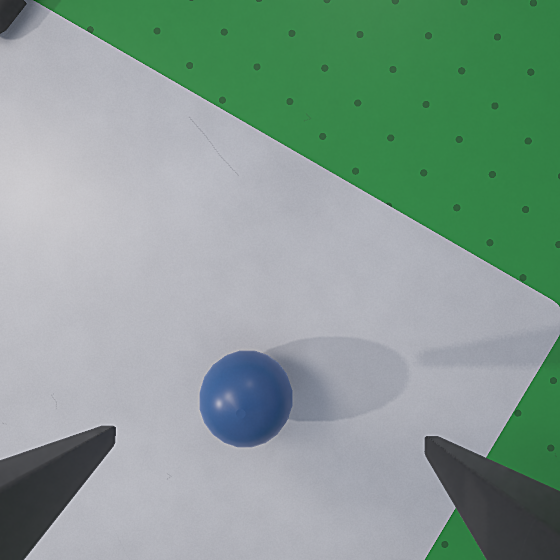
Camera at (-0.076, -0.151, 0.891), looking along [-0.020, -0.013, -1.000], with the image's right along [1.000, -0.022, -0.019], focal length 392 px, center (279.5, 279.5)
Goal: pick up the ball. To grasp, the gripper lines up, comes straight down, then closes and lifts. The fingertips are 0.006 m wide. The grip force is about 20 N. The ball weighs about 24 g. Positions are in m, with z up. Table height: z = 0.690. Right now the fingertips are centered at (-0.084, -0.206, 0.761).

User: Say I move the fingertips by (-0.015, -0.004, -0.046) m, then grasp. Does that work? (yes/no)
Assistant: yes

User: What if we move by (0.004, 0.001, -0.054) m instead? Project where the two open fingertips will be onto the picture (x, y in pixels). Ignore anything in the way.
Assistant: (174, 386) and (392, 392)

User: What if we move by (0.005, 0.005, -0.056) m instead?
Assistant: (178, 376) and (394, 382)

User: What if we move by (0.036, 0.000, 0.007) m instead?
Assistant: (219, 441) and (548, 452)

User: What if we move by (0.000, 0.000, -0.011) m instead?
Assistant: (129, 422) and (413, 431)
